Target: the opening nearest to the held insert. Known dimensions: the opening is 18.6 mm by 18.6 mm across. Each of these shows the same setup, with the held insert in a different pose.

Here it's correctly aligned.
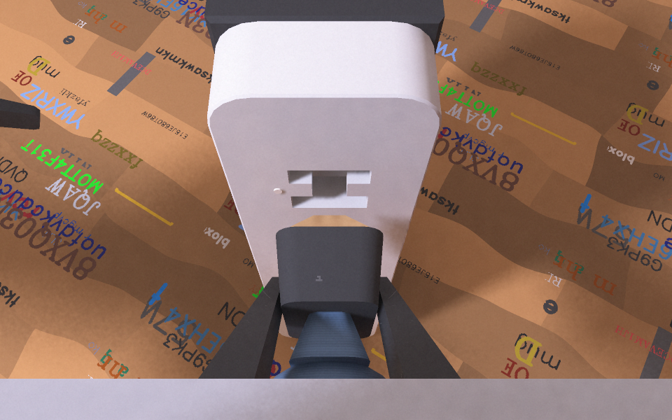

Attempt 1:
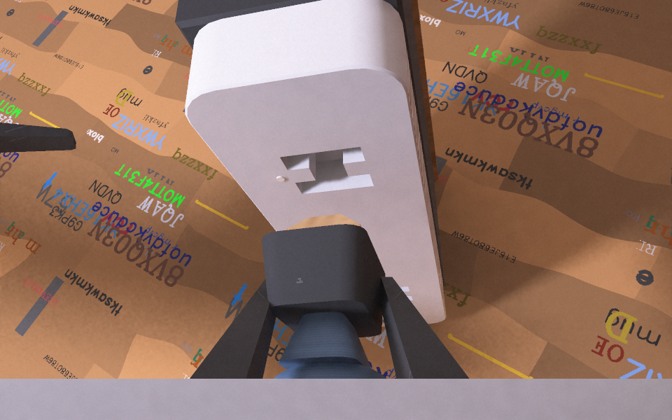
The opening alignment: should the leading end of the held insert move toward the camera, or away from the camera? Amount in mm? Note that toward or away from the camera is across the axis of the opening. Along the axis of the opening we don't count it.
0.0 mm
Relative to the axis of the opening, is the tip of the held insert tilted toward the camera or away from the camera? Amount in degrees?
0°
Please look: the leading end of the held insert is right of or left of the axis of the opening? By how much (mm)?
0.2 mm left
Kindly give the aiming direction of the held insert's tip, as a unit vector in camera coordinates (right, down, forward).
[-0.01, -0.90, 0.44]
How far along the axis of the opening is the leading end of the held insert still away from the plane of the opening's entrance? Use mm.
13.1 mm

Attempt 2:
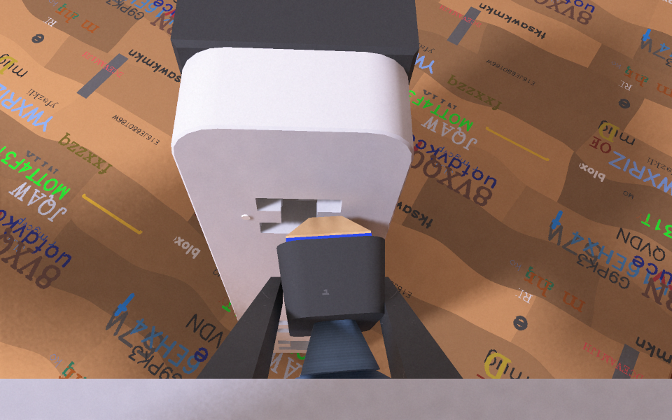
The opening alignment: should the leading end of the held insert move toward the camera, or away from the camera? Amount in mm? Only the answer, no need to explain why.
1.7 mm away
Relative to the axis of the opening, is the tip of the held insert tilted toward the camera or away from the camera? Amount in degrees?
7° toward
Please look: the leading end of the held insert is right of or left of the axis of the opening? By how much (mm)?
5.8 mm right
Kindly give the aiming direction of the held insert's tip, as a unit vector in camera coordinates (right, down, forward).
[-0.08, -0.94, 0.34]
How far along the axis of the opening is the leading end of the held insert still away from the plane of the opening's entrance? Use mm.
1.8 mm

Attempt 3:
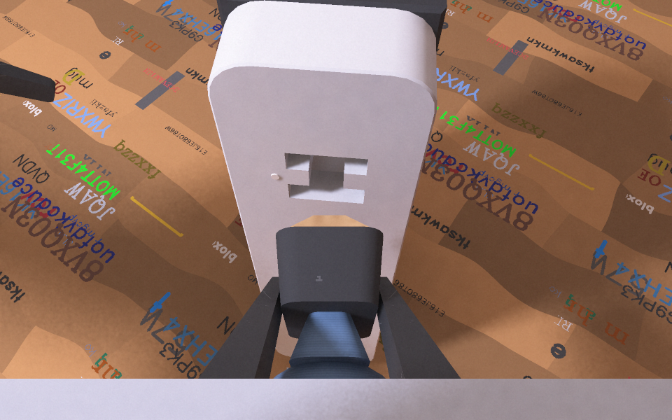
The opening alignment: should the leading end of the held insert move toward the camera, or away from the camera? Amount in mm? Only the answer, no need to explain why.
1.5 mm toward
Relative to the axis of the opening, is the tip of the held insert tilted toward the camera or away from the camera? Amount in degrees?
5° toward
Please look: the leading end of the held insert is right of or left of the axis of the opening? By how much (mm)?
1.9 mm right
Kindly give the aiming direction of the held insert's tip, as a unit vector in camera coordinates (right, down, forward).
[0.00, -0.89, 0.45]
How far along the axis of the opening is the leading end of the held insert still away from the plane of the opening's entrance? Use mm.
10.4 mm

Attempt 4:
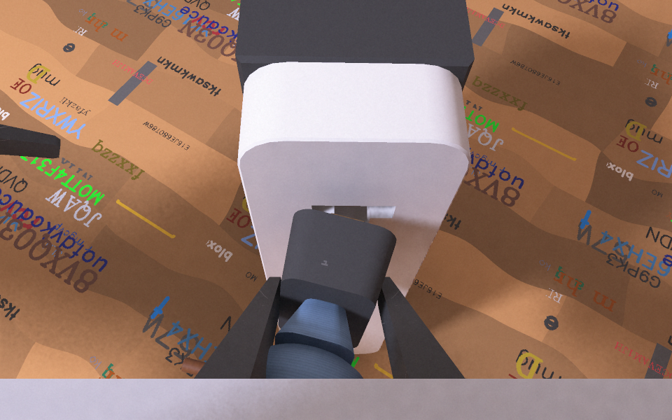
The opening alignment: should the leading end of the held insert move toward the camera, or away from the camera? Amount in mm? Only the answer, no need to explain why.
2.1 mm away
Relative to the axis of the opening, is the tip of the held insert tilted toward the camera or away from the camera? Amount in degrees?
8° away
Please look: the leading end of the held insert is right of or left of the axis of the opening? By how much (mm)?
1.3 mm left
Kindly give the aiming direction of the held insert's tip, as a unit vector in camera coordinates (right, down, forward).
[0.23, -0.81, 0.54]
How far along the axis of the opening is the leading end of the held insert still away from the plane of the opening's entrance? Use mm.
1.4 mm

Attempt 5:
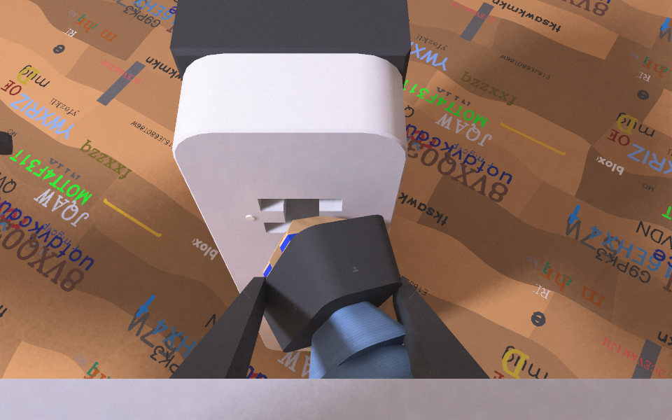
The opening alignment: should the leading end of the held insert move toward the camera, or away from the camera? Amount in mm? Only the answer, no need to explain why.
2.5 mm away
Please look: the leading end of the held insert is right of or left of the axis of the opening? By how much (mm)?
0.0 mm
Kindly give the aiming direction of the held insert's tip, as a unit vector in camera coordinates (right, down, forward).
[-0.37, -0.83, 0.41]
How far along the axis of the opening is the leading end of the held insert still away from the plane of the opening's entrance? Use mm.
3.5 mm

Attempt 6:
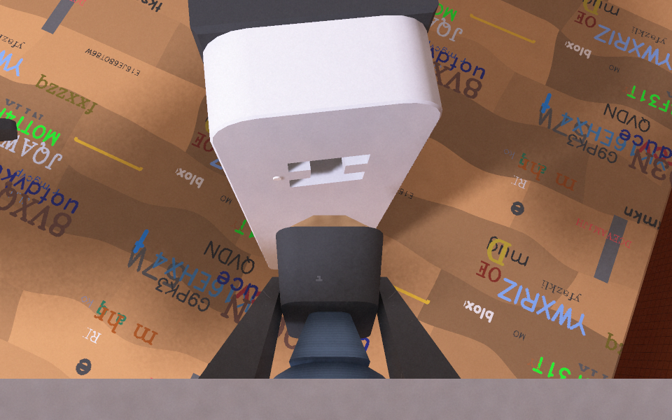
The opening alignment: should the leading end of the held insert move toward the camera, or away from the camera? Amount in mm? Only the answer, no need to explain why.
2.8 mm away
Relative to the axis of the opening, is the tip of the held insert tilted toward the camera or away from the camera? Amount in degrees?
12° away
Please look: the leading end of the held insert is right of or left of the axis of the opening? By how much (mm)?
1.2 mm left
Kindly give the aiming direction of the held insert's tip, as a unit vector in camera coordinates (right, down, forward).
[0.00, -0.89, 0.45]
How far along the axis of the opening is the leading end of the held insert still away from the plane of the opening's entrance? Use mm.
12.9 mm

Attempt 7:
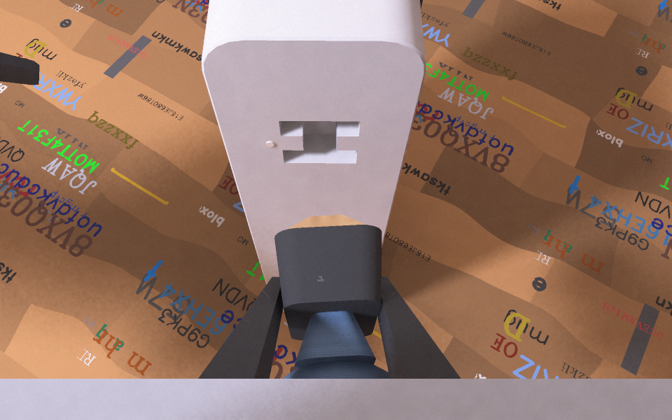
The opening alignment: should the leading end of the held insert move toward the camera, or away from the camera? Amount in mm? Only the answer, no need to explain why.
1.1 mm toward
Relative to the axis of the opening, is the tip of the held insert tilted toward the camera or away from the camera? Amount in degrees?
0°
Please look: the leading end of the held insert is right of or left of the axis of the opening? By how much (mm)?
1.6 mm right
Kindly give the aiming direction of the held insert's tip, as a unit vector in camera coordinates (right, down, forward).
[-0.06, -0.89, 0.45]
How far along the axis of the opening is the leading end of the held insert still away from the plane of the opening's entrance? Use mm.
20.6 mm
